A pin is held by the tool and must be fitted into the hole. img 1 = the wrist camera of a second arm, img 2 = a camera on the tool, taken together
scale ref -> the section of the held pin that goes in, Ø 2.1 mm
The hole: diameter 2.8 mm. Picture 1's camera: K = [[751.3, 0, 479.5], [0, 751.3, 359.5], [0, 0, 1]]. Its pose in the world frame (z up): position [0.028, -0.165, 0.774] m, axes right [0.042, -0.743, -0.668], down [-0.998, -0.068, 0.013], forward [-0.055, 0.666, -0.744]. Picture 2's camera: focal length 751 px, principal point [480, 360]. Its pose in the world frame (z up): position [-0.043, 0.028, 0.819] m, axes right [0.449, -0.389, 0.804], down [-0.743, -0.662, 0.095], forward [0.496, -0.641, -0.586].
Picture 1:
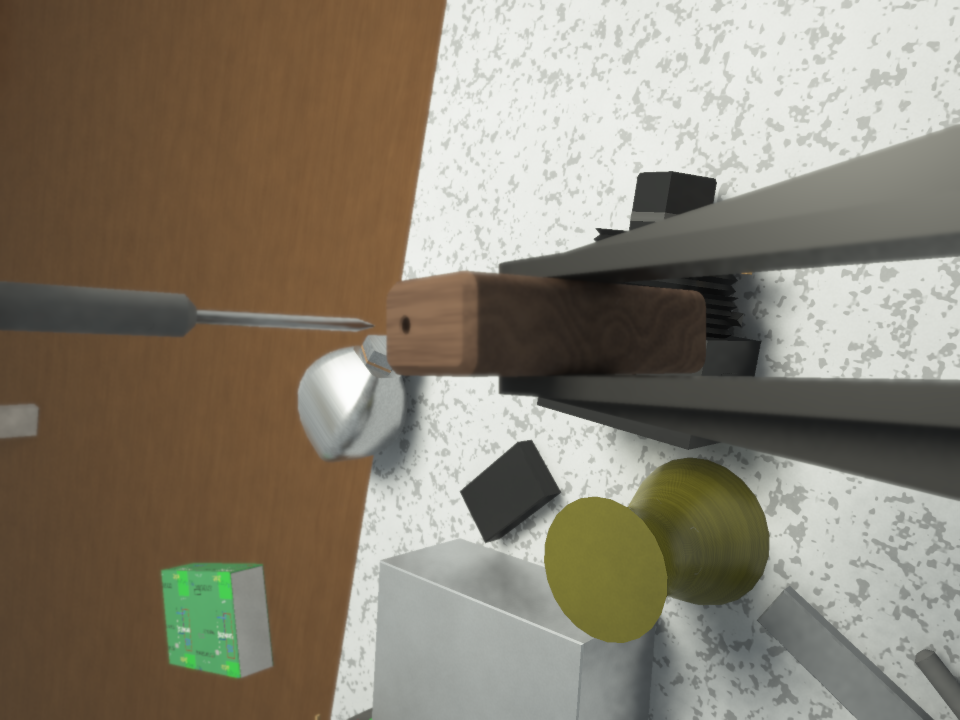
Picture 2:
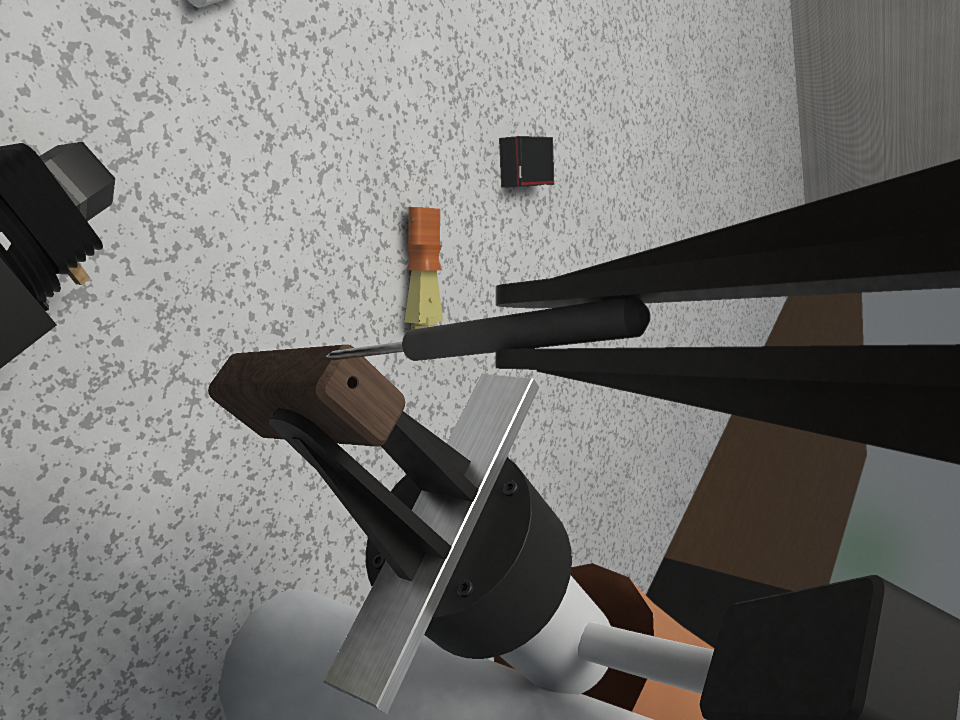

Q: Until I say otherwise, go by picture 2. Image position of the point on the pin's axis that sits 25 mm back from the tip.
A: [395, 347]
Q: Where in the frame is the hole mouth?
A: [353, 383]
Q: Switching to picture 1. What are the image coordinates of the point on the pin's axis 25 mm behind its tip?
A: [223, 317]
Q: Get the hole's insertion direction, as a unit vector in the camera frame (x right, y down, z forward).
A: [0.80, 0.00, 0.60]
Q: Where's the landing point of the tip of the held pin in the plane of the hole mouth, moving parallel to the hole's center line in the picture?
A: [374, 326]
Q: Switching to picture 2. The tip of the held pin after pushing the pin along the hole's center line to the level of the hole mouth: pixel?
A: [326, 356]
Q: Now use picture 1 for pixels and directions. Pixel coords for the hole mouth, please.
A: [404, 325]
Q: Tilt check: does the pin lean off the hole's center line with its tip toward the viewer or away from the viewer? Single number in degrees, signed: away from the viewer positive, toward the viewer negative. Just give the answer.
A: -2
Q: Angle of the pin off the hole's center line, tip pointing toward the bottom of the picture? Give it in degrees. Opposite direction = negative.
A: +1
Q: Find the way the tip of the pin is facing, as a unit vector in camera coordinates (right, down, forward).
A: [0.82, 0.02, 0.58]
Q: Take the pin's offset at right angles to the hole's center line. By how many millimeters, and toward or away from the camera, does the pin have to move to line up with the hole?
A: 9.6 mm toward the camera.
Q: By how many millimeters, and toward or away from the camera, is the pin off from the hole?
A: 9.6 mm away from the camera.
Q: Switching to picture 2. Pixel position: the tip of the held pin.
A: [326, 356]
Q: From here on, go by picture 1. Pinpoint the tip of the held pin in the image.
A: [374, 326]
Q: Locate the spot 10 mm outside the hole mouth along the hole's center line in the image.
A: [347, 324]
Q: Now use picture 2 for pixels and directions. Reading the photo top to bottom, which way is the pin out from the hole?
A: Toward the top
